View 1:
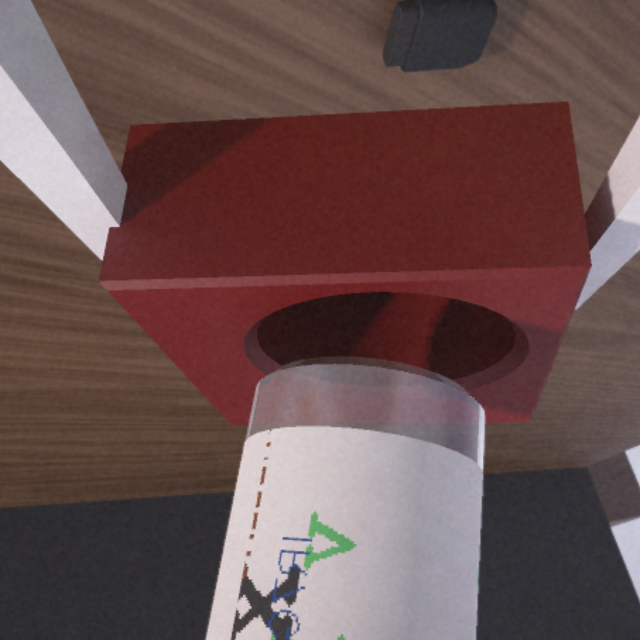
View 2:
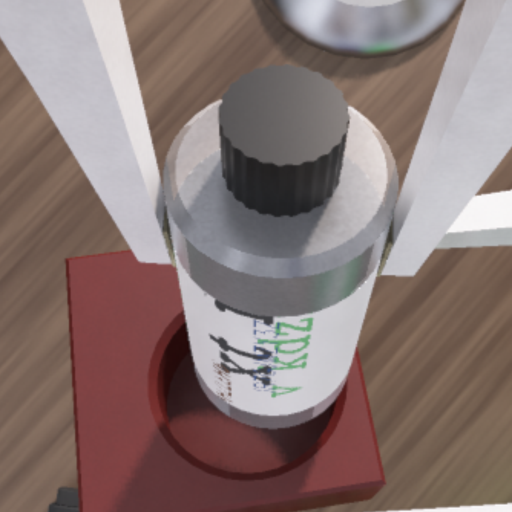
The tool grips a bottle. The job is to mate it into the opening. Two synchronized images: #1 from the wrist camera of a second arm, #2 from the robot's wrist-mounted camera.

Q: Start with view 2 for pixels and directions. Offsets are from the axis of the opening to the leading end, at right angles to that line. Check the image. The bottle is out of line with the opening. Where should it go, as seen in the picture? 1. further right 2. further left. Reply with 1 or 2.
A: 2
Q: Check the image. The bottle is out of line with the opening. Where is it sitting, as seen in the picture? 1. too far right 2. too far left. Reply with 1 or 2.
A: 1
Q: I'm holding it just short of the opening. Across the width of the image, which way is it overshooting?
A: To the right.
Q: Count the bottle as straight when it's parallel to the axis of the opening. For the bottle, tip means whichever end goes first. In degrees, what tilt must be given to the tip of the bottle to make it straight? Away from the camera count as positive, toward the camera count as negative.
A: +6°
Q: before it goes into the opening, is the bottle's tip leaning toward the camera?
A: yes
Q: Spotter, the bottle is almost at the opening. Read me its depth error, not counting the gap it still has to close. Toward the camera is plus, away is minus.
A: -3 mm
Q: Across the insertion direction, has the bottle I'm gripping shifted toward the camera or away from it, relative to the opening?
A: It has shifted away from the camera.
